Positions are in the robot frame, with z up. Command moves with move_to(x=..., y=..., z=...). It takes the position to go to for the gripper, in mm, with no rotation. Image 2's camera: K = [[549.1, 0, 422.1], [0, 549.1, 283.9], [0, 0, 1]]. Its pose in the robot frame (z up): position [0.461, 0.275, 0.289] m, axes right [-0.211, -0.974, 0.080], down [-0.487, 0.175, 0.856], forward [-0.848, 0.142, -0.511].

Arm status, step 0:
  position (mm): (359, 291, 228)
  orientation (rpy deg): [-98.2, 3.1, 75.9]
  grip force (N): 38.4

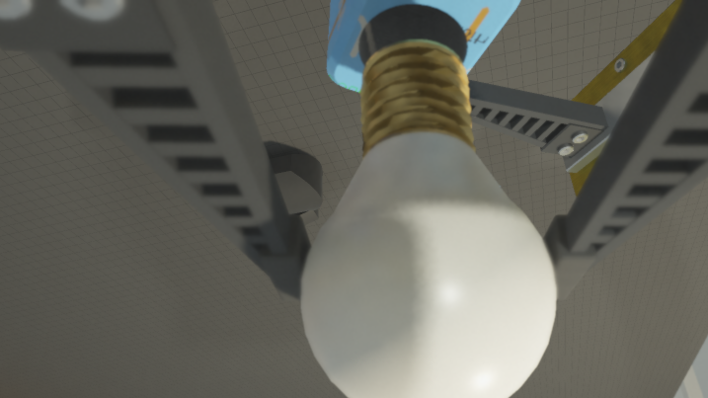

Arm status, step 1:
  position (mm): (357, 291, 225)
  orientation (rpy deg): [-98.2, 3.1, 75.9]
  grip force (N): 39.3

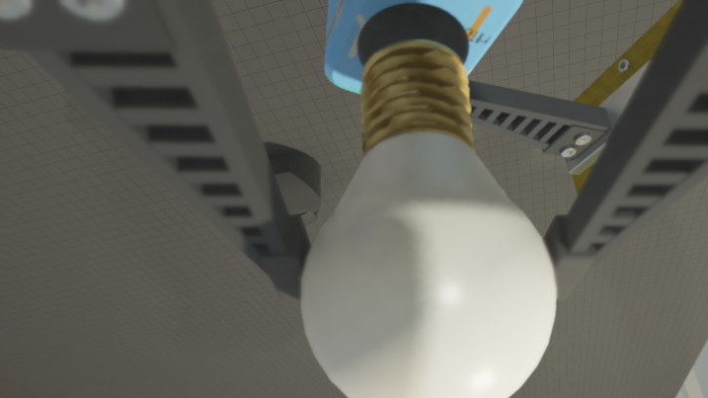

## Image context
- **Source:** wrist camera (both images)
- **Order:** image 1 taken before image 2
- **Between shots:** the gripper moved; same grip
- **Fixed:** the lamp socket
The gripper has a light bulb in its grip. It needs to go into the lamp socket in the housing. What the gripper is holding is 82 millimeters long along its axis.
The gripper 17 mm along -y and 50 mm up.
move_to(x=357, y=274, z=275)
